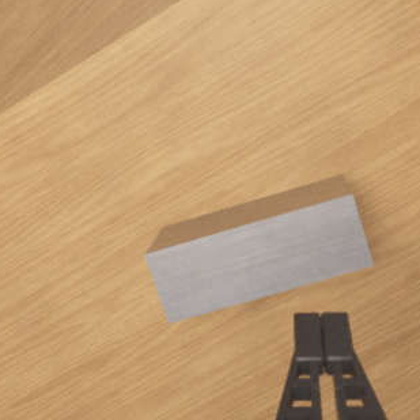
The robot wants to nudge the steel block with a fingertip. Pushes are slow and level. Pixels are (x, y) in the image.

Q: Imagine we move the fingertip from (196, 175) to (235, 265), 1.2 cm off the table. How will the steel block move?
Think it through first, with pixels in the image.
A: In the image, it goes mostly down.
The center of mass is at (260, 244). Projected to the push's height, it's at (261, 240).
The push's line passes left of the center of mass.
Pushing down, left of the center of mass, turns it counterclockwise.
Answer: It slides, and turns counterclockwise by about 35° (seen from above).
